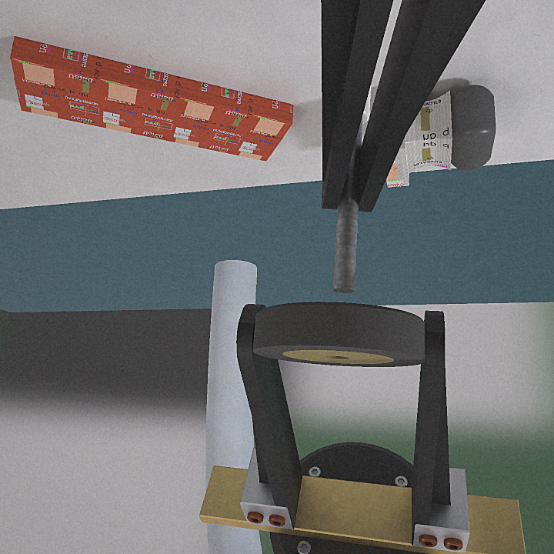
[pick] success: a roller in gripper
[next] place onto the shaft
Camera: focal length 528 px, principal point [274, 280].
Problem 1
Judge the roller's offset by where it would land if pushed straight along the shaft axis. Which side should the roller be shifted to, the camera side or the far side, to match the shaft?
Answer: The far side, 2.8 mm.
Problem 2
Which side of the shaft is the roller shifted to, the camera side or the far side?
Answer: The camera side, 2.8 mm.
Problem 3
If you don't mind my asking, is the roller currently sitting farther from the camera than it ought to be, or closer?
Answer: closer
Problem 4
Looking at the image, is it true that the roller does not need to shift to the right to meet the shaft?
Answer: No
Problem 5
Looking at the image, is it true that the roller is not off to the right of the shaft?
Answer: Yes
